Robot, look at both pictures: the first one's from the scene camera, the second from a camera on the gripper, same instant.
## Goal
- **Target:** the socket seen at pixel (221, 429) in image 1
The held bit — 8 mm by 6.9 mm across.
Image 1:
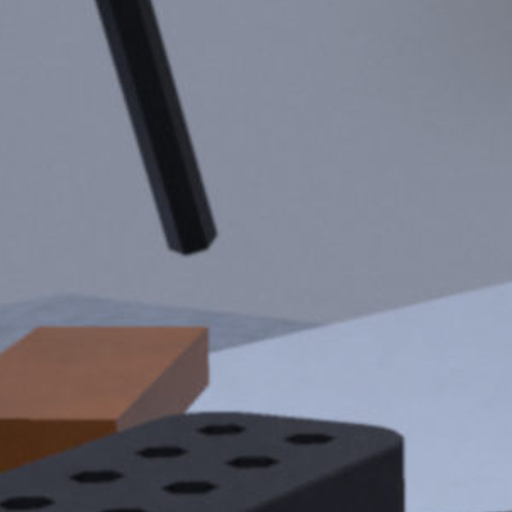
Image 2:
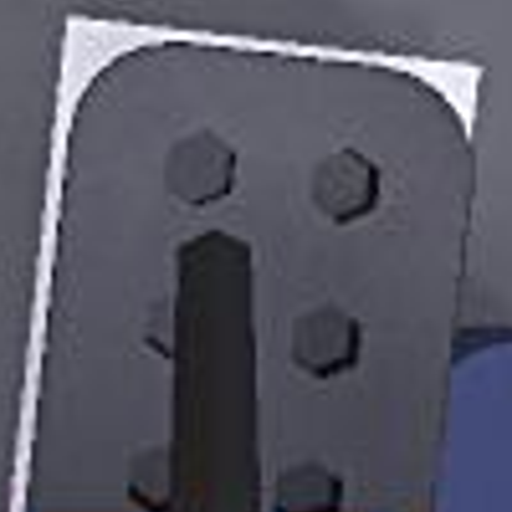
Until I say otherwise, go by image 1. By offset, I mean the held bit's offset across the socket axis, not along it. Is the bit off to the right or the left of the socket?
It's off to the left.
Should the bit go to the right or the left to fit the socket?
It should go to the right.
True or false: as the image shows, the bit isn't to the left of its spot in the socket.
False
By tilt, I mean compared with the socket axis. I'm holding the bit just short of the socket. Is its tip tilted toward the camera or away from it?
Away from the camera.
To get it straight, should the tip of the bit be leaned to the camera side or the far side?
Lean it 21° to the camera side.
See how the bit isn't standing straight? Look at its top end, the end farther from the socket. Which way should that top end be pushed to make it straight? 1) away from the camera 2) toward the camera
1
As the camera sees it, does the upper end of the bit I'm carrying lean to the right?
No
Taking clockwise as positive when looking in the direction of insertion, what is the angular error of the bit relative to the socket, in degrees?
-8°
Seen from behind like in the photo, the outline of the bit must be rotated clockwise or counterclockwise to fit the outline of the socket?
clockwise
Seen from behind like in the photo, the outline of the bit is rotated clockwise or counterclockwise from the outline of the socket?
counterclockwise
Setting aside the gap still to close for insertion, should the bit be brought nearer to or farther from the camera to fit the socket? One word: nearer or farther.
farther
